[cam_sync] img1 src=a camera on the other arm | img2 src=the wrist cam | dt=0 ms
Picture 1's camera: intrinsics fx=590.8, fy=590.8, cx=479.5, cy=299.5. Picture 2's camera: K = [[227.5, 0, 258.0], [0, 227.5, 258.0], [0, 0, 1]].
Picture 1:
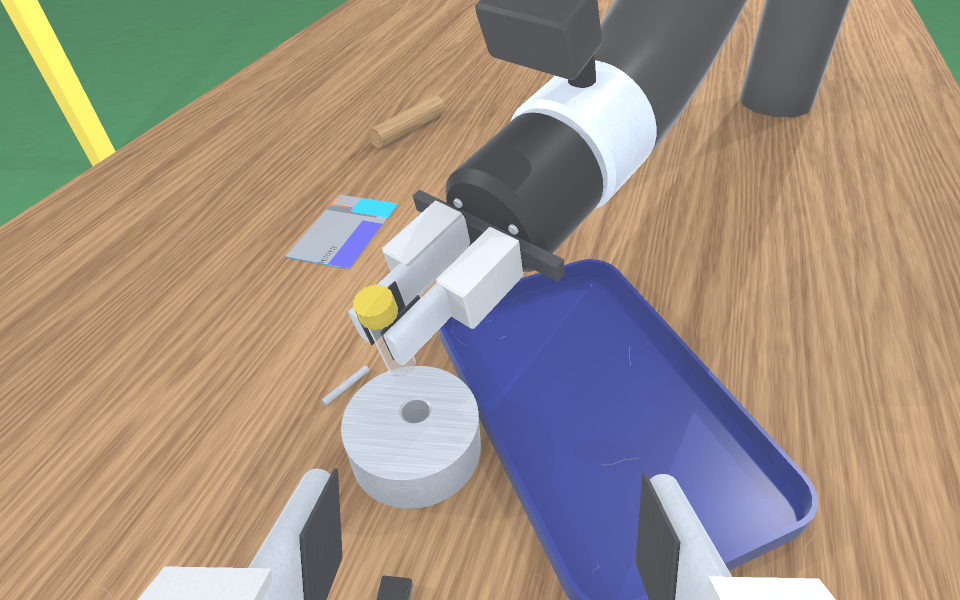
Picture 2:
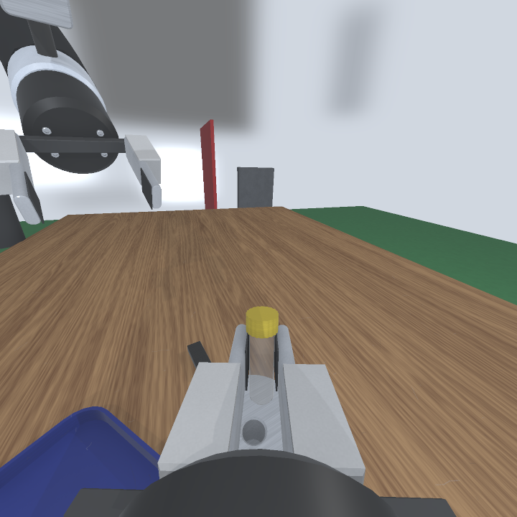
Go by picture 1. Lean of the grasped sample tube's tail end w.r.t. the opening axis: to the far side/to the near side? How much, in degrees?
7° to the near side
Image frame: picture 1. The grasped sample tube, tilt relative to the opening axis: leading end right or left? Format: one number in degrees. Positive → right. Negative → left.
7
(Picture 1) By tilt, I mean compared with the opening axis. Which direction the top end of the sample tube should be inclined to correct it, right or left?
It should be inclined to the right.
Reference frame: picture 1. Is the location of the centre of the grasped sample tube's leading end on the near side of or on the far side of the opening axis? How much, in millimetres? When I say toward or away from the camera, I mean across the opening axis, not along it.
3 mm to the far side
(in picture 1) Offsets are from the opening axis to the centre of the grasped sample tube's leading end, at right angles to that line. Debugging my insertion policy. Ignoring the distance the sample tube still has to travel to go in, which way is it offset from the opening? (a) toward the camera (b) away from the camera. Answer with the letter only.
b
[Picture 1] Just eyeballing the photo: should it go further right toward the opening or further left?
It should go further right.
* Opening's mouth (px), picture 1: (415, 409)
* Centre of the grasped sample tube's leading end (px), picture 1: (402, 365)
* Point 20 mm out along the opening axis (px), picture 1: (410, 385)
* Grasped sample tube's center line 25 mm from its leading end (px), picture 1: (388, 335)
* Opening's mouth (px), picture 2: (253, 430)
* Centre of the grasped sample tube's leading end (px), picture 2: (261, 395)
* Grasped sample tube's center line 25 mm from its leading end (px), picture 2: (261, 356)
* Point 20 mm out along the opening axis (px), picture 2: (254, 409)
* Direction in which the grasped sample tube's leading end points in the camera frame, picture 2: [-0.01, 0.97, 0.23]
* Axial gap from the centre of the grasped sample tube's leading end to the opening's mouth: 32 mm
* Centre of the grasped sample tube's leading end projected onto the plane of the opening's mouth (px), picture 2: (259, 430)
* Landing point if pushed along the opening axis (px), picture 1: (410, 406)
